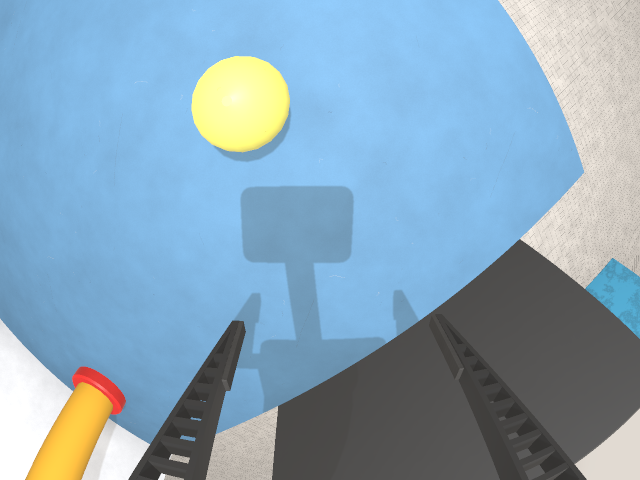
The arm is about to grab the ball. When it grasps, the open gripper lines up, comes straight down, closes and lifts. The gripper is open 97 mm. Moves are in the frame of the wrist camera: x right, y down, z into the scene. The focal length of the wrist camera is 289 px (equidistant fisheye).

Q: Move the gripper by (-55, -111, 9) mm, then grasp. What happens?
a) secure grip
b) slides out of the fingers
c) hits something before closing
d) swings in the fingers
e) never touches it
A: a

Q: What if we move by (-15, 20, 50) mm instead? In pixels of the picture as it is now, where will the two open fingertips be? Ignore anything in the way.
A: (243, 331) and (382, 329)

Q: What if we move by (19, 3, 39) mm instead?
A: (289, 314) and (434, 307)

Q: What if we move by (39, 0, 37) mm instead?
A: (320, 310) and (461, 302)

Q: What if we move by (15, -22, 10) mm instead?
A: (274, 282) and (448, 276)
